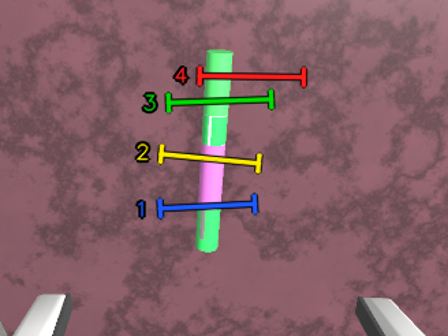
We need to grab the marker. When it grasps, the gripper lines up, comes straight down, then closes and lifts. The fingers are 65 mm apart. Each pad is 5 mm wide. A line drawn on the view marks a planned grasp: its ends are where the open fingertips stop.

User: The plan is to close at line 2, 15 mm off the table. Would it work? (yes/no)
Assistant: no
